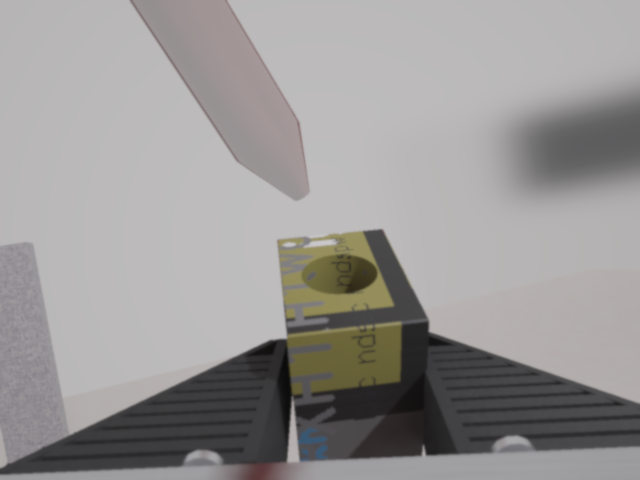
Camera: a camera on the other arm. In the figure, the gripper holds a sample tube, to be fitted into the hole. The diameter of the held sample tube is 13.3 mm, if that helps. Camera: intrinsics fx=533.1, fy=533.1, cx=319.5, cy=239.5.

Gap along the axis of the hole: 12 mm

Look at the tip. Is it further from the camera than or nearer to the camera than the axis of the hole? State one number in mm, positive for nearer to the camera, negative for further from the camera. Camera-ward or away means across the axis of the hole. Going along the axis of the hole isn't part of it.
-10

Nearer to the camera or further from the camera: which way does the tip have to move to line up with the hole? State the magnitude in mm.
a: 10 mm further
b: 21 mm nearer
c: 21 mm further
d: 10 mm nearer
d
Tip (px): x=302, y=195
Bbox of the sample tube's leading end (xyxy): [294, 190, 309, 201]

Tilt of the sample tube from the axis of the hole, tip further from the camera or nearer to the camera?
Nearer
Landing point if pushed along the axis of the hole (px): x=306, y=249

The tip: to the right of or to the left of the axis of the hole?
Left

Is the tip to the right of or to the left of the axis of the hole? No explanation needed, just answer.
Left
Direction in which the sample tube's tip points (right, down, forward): [0.50, 0.79, 0.36]

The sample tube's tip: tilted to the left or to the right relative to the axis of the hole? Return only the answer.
Right
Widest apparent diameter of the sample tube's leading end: 18 px
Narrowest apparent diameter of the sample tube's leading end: 5 px
